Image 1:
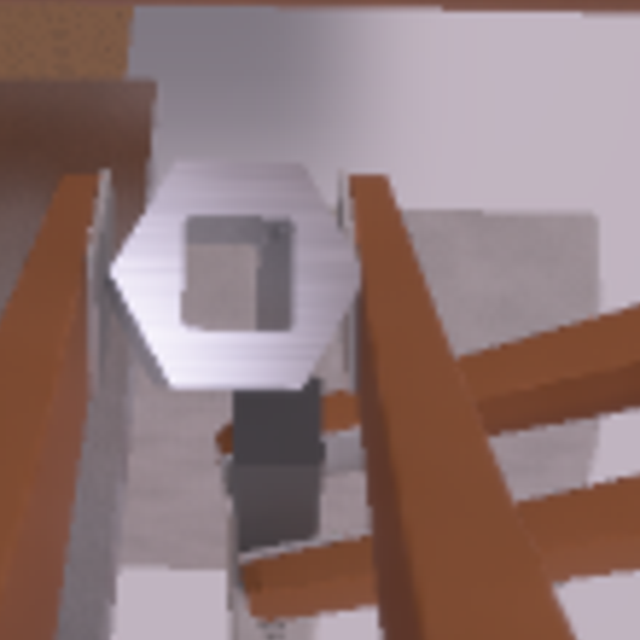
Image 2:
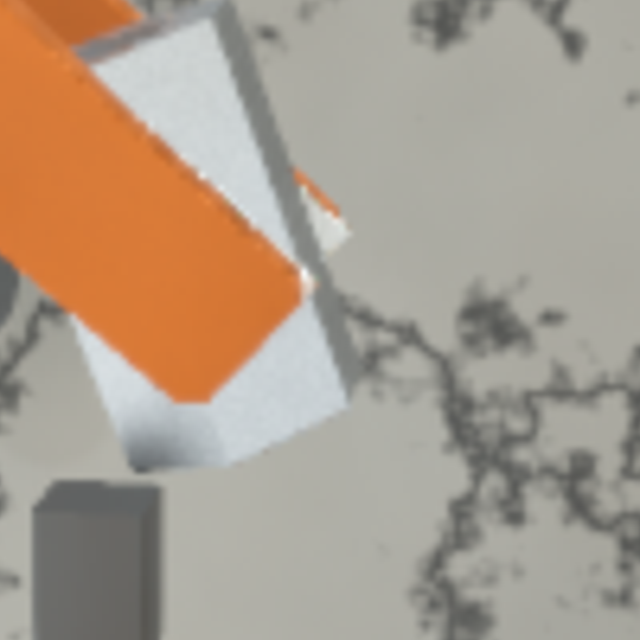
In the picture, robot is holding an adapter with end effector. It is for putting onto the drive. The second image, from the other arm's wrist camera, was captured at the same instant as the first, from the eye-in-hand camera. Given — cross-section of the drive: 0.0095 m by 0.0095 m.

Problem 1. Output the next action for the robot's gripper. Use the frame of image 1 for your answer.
Swing the adapter's tail end 5° left and 20° farther from the camera, pivoting on its leading end. Shift the adapter 6.8 mm right and 11.9 mm closer to the camera. Then slide it straight on.
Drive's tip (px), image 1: (277, 420)
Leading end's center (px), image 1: (210, 292)
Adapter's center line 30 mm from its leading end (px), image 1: (234, 275)
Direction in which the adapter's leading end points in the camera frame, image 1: [-0.08, 0.22, 0.97]
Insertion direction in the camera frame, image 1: [0.02, 0.54, 0.84]
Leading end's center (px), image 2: (249, 420)
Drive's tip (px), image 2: (97, 497)
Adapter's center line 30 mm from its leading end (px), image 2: (126, 90)
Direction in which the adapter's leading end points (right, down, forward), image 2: [0.35, 0.89, 0.28]
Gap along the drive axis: 5.6 mm
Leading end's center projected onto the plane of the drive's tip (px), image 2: (248, 482)
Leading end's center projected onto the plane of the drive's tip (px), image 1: (211, 313)
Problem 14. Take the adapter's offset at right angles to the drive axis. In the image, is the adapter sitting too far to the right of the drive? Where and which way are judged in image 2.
Yes
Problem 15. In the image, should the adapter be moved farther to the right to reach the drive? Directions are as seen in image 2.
No
